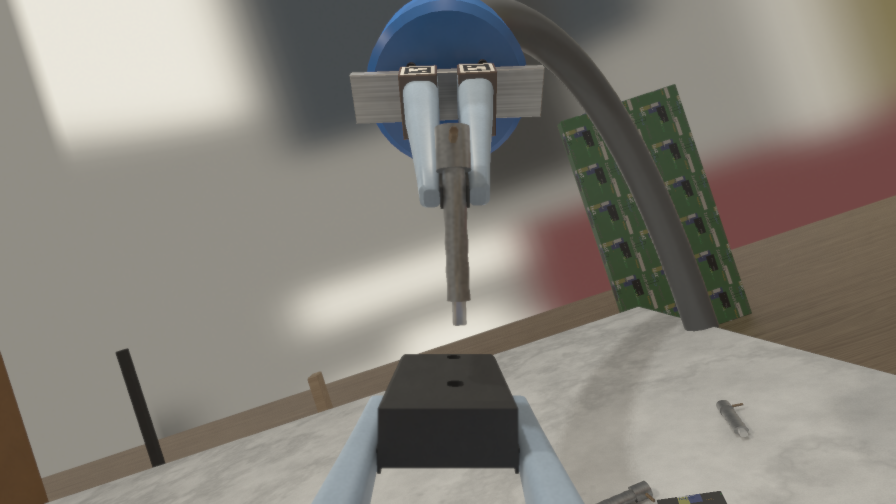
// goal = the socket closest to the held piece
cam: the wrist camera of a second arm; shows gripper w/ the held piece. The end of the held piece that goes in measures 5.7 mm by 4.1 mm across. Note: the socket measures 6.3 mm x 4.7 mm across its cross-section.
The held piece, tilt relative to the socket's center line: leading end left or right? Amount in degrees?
2° right

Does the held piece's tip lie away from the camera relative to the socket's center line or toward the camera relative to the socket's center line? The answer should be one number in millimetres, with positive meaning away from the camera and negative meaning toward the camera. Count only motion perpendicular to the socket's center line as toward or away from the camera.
8

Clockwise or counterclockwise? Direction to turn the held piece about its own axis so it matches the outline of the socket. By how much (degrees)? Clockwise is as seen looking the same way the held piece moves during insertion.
1° clockwise

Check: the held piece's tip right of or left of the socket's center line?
Right

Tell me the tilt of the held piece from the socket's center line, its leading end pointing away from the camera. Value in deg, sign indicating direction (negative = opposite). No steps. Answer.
0

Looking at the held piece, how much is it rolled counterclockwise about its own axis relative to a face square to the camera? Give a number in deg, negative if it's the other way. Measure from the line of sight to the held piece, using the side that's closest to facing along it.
2

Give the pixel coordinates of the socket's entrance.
[455, 383]

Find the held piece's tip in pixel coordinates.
[459, 324]

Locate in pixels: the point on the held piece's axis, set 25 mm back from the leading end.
[456, 240]

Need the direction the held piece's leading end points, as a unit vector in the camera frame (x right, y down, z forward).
[0.04, 1.00, -0.01]

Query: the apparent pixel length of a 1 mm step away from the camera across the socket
1.0

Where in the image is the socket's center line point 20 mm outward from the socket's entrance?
[455, 312]

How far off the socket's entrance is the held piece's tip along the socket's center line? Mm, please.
15 mm

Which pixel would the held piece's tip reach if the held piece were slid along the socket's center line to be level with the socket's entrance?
[459, 376]

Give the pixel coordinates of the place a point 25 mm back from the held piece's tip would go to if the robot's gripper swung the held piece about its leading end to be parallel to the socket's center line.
[459, 240]
